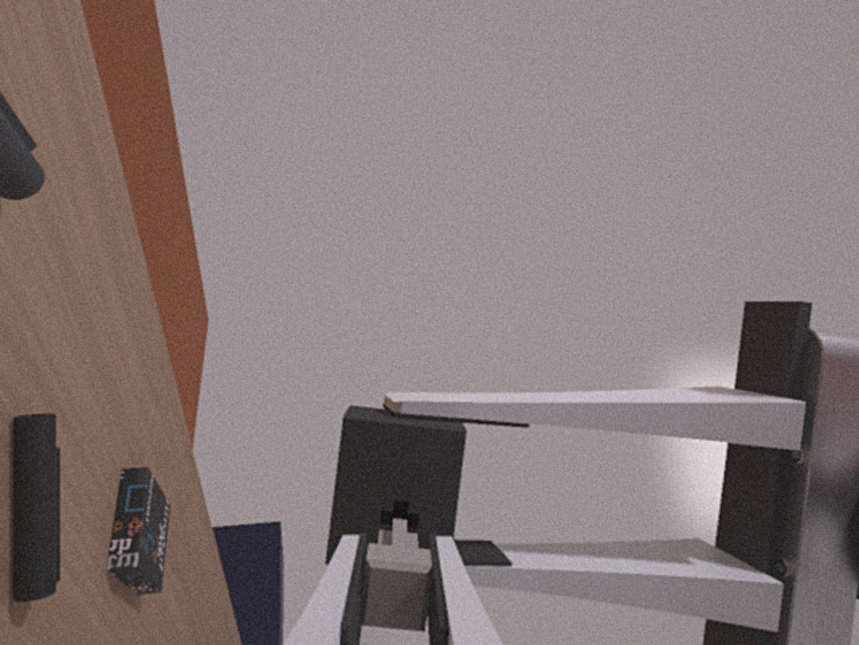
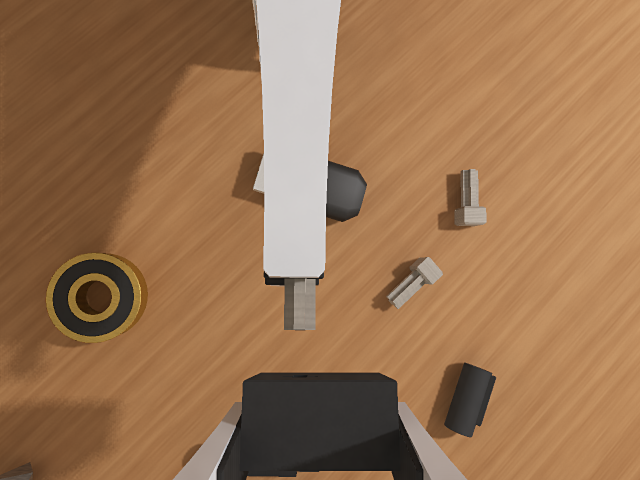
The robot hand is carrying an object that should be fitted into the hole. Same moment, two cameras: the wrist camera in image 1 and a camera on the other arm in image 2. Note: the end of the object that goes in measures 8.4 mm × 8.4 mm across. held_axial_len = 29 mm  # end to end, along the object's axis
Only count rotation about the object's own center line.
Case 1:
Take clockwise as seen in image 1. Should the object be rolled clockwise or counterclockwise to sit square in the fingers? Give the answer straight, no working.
counterclockwise
